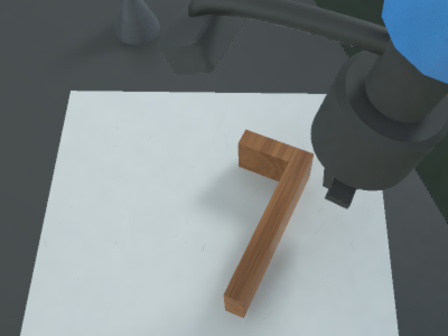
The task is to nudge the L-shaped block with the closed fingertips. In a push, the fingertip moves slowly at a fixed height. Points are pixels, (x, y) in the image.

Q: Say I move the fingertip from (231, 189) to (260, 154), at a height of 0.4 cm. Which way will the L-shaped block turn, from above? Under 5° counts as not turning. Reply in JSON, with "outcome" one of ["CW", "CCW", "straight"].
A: {"outcome": "CW"}
